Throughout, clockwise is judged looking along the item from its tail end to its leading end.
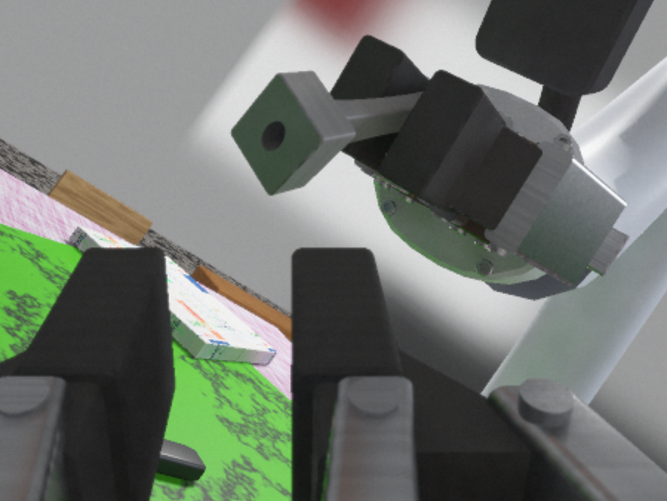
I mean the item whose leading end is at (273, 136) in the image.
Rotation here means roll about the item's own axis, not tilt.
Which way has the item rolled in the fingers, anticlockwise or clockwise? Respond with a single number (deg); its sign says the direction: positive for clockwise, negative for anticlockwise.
-26

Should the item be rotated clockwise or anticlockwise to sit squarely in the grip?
clockwise
